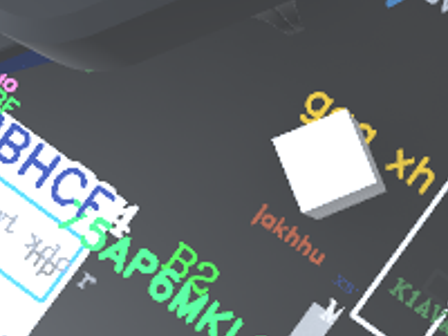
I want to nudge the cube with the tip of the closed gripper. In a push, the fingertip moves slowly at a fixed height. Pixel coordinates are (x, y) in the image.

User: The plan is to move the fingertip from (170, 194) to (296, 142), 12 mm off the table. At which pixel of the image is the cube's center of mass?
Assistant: (331, 166)

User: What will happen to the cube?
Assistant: It slides, and turns clockwise by about 20° (seen from above).
